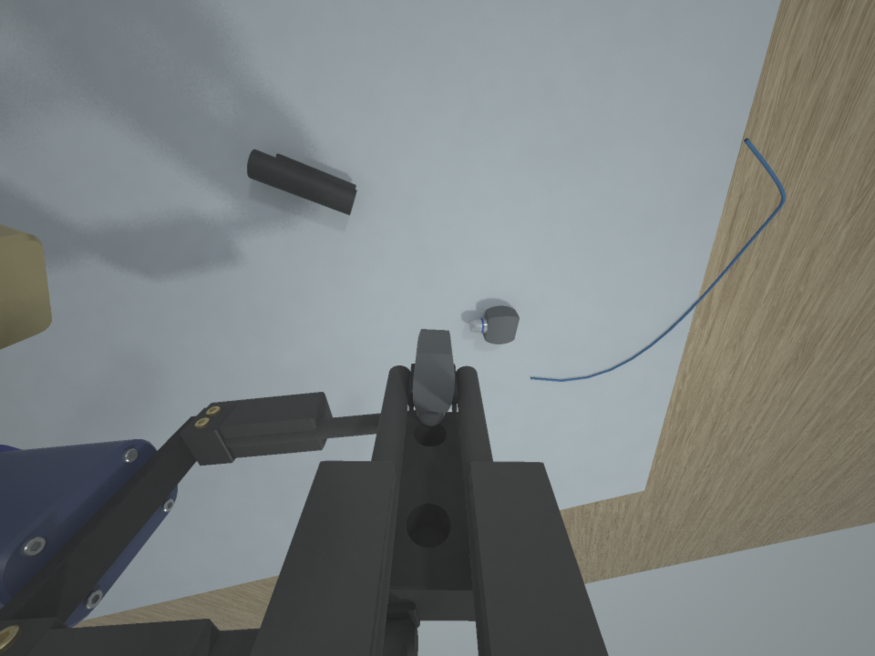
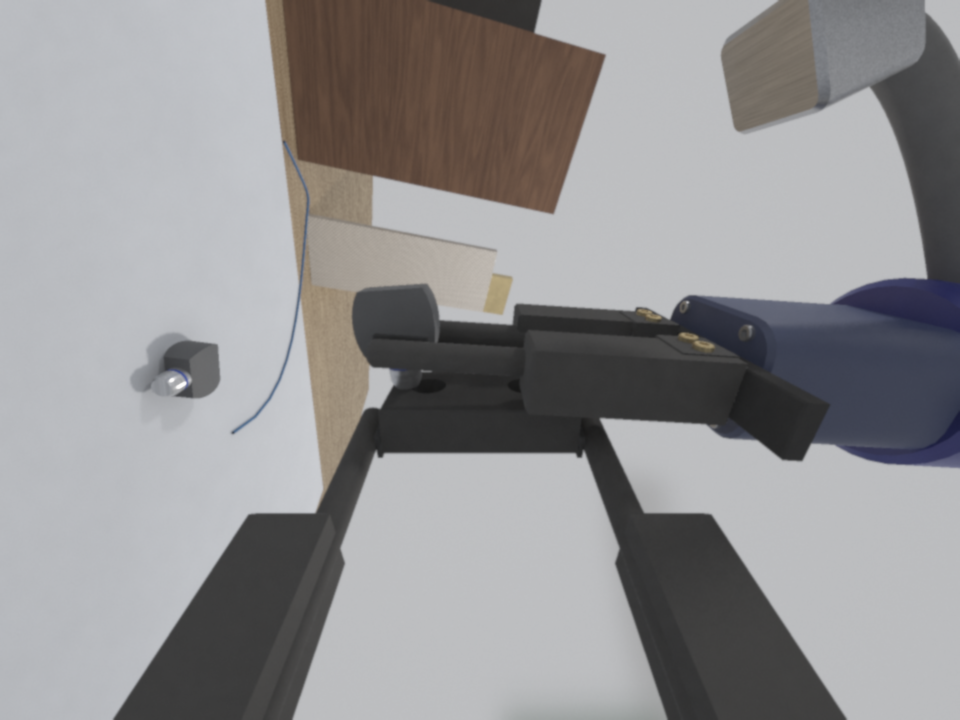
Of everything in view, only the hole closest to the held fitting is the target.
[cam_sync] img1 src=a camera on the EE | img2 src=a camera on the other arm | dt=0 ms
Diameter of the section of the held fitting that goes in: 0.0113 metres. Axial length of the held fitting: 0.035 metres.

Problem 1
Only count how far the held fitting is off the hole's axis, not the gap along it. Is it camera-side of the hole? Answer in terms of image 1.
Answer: No.
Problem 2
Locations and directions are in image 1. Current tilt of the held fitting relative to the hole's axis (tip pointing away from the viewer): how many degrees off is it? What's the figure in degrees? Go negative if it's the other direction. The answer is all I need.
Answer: -4
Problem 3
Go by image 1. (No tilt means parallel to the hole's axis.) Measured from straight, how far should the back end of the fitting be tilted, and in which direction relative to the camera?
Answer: 4°, toward the camera
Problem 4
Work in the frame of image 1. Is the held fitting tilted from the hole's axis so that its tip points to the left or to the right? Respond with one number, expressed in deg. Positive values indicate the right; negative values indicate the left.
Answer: -1
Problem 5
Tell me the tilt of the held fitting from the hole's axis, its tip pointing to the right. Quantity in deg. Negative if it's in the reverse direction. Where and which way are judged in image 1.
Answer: -1
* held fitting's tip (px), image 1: [430, 419]
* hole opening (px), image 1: [430, 433]
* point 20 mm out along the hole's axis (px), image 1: [431, 392]
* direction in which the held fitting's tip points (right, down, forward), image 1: [-0.06, 0.92, 0.38]
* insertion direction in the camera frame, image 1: [-0.04, 0.90, 0.44]
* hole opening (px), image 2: [428, 385]
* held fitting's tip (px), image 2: [407, 384]
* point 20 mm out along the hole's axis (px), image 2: [425, 333]
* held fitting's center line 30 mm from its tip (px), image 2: [395, 303]
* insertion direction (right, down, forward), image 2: [0.00, 0.94, 0.35]
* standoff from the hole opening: 0.5 mm
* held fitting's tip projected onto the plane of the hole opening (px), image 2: [407, 385]
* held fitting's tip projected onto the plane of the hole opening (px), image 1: [430, 419]
